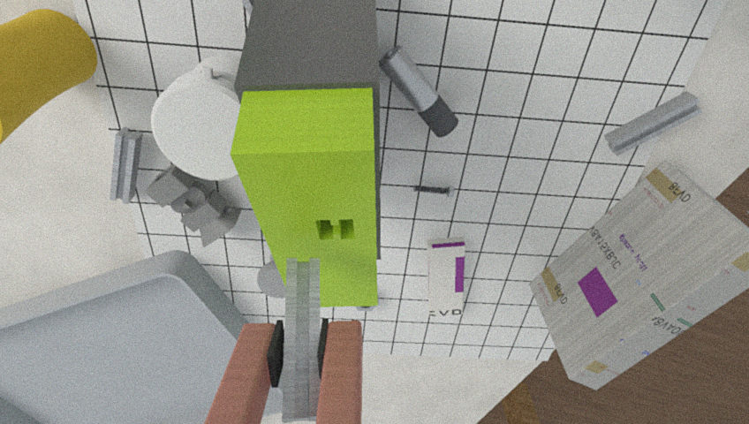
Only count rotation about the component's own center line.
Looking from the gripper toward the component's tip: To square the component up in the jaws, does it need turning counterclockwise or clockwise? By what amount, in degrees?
Counterclockwise, 11°
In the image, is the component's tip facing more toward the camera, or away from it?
Away
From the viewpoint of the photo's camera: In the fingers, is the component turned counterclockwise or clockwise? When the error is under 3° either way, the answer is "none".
Clockwise
